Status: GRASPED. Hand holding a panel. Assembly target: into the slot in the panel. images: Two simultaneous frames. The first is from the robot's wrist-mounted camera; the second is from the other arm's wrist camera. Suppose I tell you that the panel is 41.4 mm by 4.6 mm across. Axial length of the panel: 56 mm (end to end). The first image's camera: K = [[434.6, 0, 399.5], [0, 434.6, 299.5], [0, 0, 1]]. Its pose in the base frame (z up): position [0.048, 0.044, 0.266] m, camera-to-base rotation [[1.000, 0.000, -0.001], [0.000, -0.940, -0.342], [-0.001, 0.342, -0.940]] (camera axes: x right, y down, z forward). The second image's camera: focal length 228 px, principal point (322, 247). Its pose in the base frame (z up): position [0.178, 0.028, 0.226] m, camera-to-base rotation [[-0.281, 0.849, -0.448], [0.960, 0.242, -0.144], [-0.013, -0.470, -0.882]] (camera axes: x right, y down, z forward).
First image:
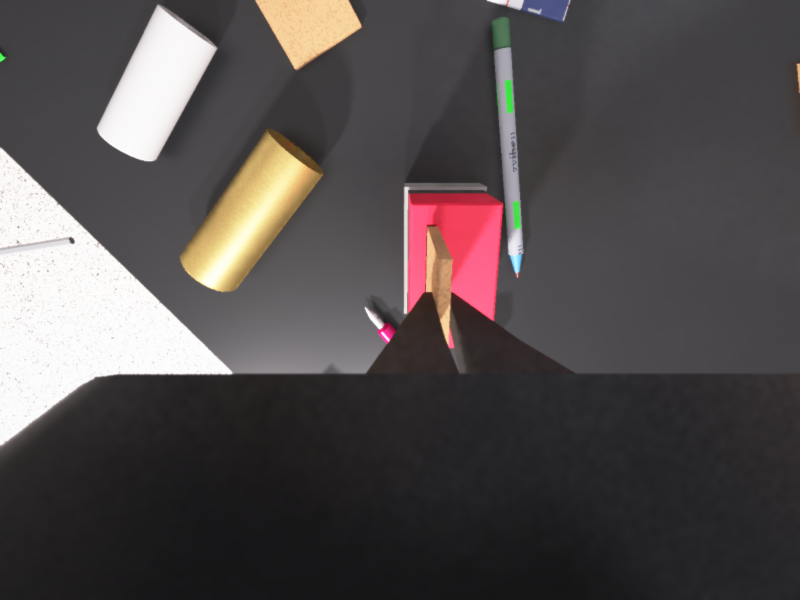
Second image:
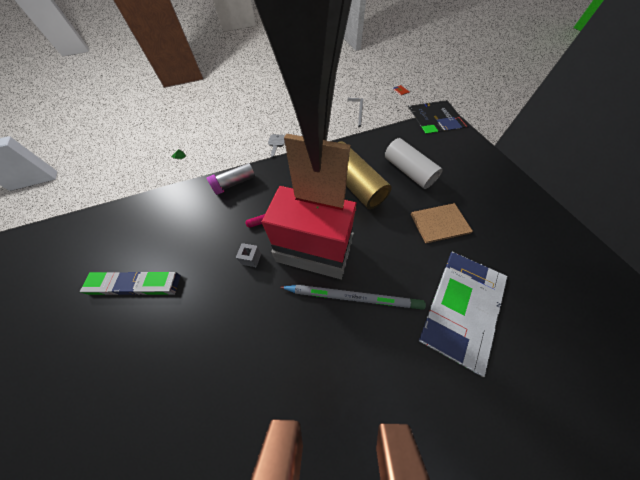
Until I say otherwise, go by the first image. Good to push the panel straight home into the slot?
Yes. It's lined up and straight, so slide it straight in.
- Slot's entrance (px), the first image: (430, 270)
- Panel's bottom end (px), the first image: (431, 272)
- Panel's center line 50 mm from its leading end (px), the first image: (441, 313)
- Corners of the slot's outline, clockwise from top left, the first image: (426, 224), (437, 224), (435, 312), (424, 312)
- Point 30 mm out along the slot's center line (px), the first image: (435, 291)
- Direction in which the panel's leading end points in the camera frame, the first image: [0.00, -0.34, 0.94]
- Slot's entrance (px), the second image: (319, 202)
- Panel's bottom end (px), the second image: (319, 200)
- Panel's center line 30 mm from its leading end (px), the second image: (318, 173)
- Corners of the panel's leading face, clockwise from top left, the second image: (296, 193), (344, 203), (342, 208), (294, 197)
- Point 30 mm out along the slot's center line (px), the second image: (318, 176)
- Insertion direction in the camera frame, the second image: [0.01, 0.47, 0.88]
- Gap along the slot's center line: 2.9 mm
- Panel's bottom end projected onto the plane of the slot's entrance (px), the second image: (319, 202)
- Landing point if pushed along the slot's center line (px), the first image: (431, 270)
